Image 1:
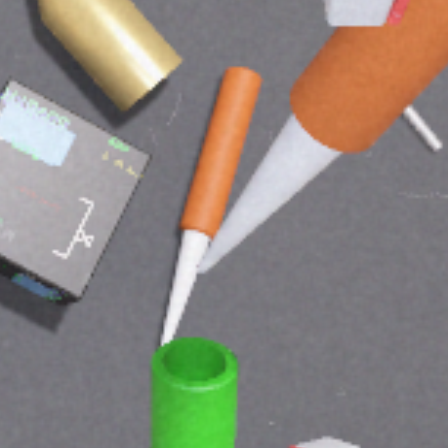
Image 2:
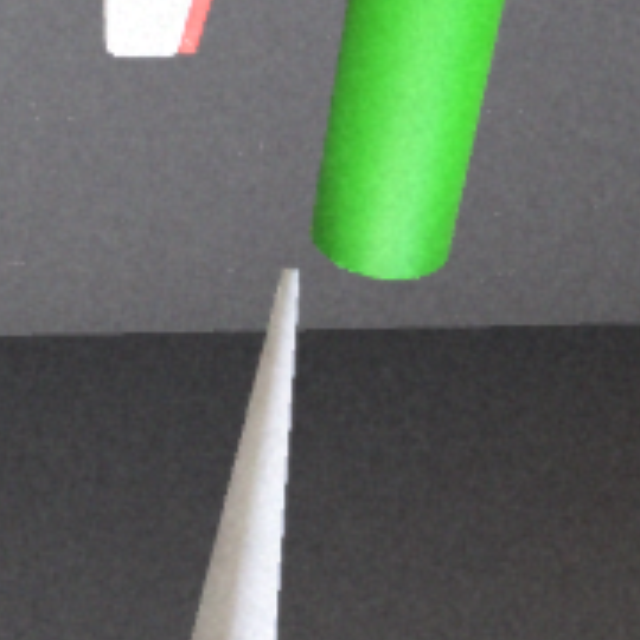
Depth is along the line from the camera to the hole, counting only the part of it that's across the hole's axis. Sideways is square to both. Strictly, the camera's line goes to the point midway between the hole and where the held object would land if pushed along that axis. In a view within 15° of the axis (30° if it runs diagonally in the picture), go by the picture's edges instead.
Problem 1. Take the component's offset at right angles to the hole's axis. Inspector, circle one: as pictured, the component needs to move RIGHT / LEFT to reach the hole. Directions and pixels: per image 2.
Right
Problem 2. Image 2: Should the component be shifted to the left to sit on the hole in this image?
No
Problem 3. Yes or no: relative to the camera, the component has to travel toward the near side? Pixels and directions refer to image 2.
Yes
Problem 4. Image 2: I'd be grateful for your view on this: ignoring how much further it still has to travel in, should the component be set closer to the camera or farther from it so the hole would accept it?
closer
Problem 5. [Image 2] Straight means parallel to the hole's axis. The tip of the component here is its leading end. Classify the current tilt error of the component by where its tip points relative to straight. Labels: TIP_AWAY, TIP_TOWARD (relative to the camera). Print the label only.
TIP_AWAY
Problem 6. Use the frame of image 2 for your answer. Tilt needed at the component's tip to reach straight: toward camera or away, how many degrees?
Toward, 34°
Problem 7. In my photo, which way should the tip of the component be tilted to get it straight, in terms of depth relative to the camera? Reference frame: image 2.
Toward the camera
